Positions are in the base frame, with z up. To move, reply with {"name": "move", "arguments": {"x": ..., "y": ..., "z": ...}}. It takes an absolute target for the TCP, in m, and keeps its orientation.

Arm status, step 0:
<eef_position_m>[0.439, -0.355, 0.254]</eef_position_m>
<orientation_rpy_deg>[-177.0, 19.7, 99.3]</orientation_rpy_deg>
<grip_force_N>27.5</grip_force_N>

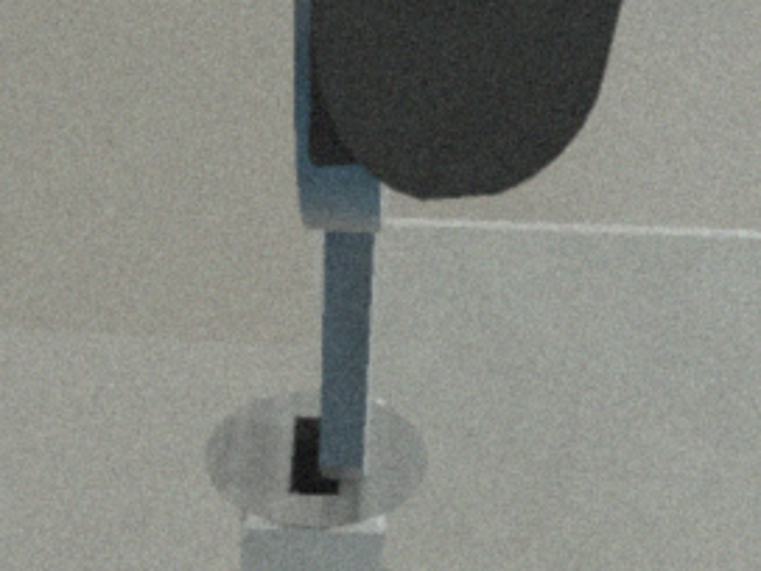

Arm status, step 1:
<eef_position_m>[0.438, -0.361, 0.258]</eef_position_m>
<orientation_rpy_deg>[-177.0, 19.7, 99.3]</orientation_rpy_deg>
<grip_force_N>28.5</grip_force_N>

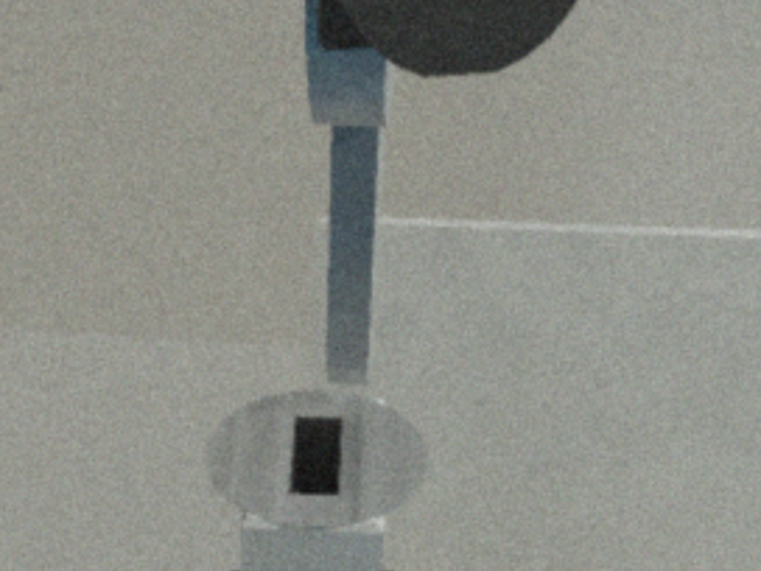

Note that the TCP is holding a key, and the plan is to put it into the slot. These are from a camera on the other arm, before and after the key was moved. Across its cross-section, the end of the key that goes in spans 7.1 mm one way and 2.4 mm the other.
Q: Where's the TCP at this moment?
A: [0.438, -0.361, 0.258]

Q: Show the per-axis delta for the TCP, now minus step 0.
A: [-0.001, -0.006, 0.004]
